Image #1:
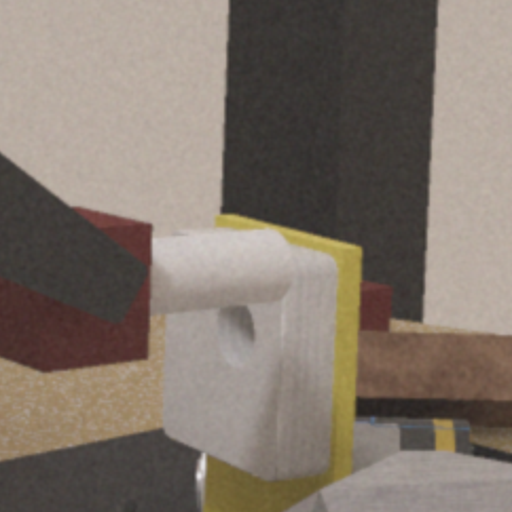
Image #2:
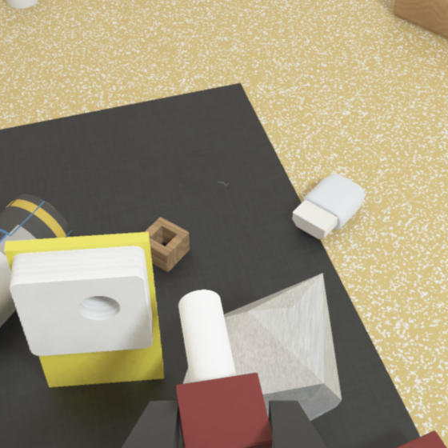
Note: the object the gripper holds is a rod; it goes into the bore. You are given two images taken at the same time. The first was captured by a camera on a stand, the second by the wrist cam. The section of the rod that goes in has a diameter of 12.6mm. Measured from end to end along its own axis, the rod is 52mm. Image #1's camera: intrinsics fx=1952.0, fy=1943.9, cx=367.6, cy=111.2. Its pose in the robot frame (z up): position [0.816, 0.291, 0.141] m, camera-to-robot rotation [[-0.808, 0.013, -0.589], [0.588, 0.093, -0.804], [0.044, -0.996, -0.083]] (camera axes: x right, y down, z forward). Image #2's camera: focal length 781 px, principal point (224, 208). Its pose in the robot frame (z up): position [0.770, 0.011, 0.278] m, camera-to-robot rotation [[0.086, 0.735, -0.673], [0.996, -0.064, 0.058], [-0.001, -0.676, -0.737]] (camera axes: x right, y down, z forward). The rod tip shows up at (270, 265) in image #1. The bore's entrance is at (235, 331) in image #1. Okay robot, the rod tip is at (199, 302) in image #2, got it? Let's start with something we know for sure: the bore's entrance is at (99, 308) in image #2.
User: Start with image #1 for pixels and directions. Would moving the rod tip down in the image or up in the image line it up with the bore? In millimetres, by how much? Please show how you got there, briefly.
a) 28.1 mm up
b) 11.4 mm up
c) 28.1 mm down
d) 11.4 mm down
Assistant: Tip at (270, 265), bore at (235, 331)
Gap along the axis ≈ 14.1 mm
Pushed straight in, it lands at (337, 260)
Its miss has a component of 62.2 px up in the image
Scale that way ≈ 5.46 px/mm
Offset = 62.2 / 5.46 = 11.4 mm
Final answer: d
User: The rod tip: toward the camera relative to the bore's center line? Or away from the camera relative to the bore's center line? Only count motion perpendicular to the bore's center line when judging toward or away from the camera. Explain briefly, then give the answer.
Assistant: Image #1: tip at (270, 265), bore at (235, 331)
Image #2: tip at (199, 302), bore at (99, 308)
Let g be the gap along the axis, d the offset away from image #1's camera, and s the offset downward in image #1
s ≈ -11.4 mm
In image #1 it looks -6.9 mm out along the axis: 0.85 g + 0.53 d + 0.01 s = -6.9
In image #2 it looks 29.6 mm across the axis (right is positive): -0.94 d + 0.34 s = 29.6
Solving: g = 14.2 mm, d = -35.6 mm
Final answer: Toward
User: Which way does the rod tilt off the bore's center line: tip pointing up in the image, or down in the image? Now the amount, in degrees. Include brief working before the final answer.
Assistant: Tip at (270, 265)
50 mm back along its center line: (16, 290)
If it were straight, that would be at (2, 284)
The difference has a component of 7.4 px down in the image
At about 6.41 px/mm, that's 7.4 / 6.41 = 1.2 mm
Its back end leans asin(1.2 / 50) = 1° that way, so its tip points up in the image
Final answer: Up, 1°
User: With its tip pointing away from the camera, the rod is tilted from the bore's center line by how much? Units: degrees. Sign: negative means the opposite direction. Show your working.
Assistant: If it were straight, the rod would be seen about 57° from end-on
It's seen about 52° from end-on
Its back end leans 57 - 52 = 5° toward the camera, so its tip points away from the camera
Final answer: 5
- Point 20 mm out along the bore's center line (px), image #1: (143, 340)
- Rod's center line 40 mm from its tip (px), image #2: (222, 424)
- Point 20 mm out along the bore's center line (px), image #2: (97, 361)
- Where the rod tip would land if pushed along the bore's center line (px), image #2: (196, 265)
